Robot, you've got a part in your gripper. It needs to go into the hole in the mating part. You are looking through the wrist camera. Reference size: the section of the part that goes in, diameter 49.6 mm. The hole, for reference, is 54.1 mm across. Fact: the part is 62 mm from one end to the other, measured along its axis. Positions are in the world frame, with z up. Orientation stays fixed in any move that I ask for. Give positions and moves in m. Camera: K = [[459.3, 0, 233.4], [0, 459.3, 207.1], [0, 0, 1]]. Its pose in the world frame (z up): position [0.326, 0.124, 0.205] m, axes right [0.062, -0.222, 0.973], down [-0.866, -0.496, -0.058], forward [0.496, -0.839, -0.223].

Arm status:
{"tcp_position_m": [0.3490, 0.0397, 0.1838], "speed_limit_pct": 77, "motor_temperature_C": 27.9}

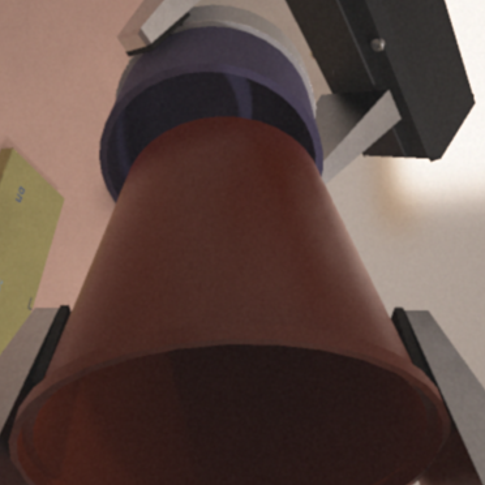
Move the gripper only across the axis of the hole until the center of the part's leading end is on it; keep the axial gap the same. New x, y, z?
[0.3505, 0.0446, 0.1813]
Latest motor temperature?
27.9 C
